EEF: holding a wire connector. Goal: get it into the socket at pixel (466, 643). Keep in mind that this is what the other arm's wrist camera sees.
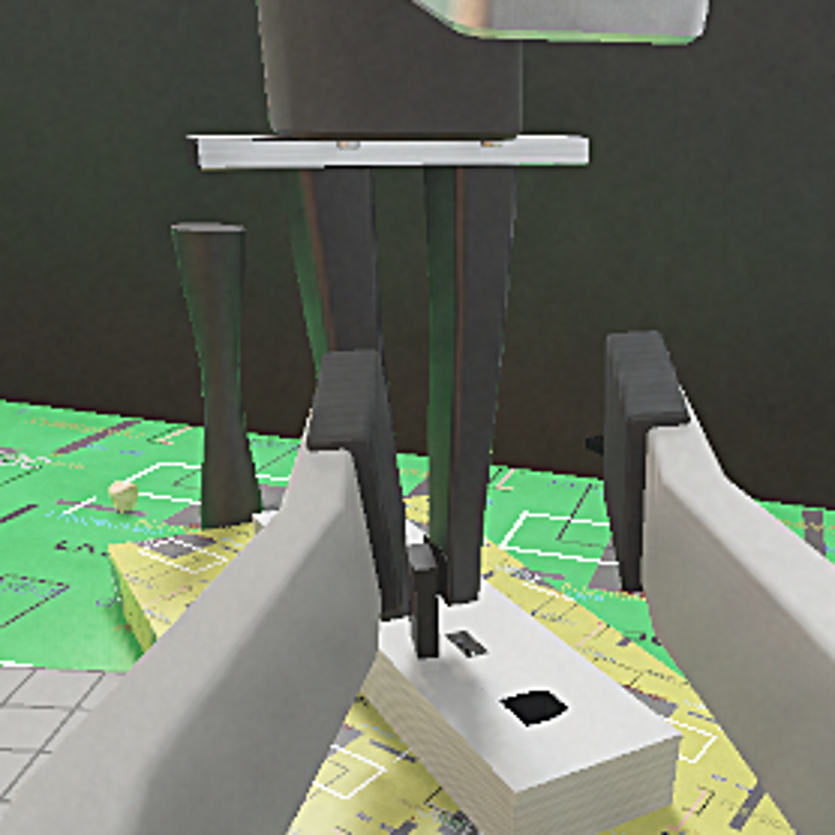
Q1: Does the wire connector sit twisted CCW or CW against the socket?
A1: It sits twisted 17° CW.
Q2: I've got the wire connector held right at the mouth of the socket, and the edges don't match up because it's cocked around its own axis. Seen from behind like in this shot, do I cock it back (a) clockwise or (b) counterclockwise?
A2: b
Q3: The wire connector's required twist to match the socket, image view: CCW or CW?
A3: CCW
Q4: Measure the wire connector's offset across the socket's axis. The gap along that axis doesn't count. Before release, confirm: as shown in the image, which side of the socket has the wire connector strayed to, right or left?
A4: Left
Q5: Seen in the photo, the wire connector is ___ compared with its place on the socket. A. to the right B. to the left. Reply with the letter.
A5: B
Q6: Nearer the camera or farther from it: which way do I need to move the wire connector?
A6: Farther from it.
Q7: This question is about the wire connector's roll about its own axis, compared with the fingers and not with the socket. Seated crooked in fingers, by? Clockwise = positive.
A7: +12°
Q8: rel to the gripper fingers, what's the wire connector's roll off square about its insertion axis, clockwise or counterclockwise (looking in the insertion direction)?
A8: clockwise
